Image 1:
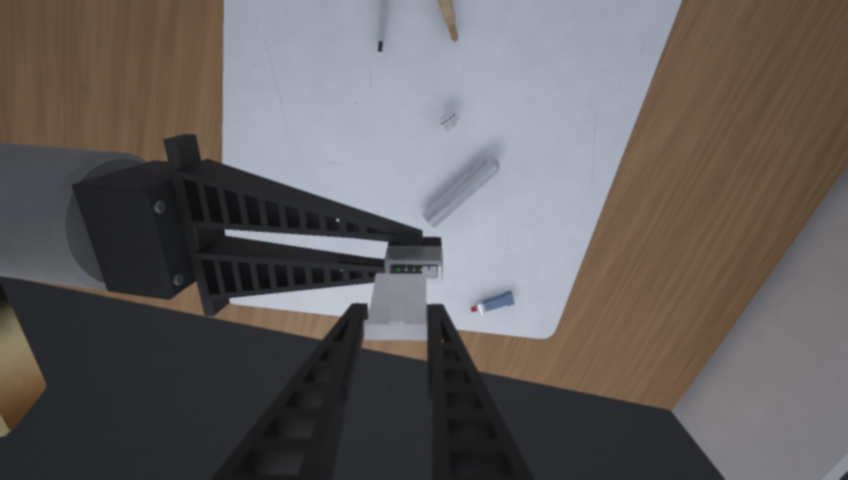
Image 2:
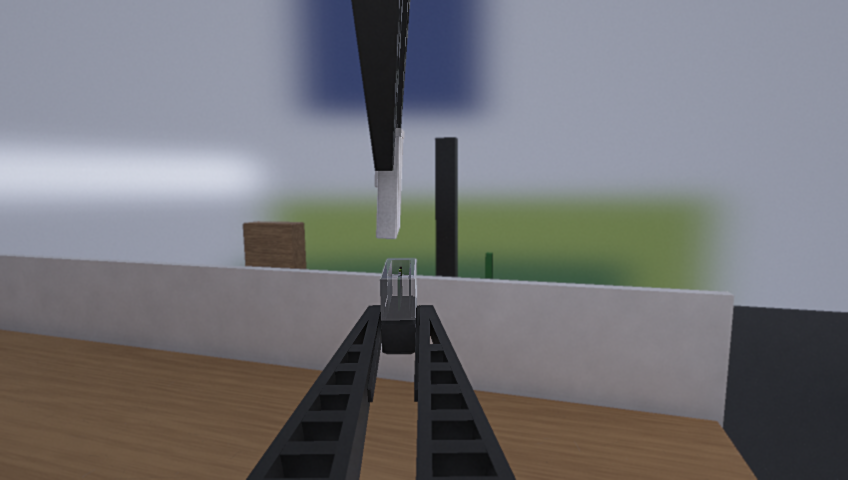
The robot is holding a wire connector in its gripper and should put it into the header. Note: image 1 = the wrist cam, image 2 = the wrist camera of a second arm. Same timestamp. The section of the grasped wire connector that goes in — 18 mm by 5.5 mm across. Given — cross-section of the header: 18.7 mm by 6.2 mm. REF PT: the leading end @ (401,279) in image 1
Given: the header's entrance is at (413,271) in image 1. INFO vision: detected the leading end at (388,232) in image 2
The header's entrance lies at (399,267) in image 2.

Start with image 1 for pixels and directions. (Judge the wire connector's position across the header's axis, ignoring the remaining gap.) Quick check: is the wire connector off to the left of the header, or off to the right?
It's off to the left.
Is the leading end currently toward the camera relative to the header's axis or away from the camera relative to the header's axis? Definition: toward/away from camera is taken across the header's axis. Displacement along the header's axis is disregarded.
Toward
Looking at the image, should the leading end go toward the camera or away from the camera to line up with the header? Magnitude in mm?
2 mm away
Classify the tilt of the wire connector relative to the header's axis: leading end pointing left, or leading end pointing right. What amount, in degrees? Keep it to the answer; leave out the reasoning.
1° left
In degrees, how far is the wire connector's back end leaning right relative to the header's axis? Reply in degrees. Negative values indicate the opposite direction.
1
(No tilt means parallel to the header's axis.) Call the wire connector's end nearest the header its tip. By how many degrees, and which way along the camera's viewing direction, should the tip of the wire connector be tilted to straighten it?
3° away from the camera
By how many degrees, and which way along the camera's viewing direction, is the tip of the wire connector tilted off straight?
3° toward the camera
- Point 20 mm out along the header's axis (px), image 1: (412,298)
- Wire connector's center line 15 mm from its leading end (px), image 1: (399,304)
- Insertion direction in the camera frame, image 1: [-0.01, -0.42, 0.91]
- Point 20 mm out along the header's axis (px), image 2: (398,202)
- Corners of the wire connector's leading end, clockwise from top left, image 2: (382,227), (399,228), (396,239), (375,238)
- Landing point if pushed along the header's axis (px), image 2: (389,271)
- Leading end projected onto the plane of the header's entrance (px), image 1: (402,265)
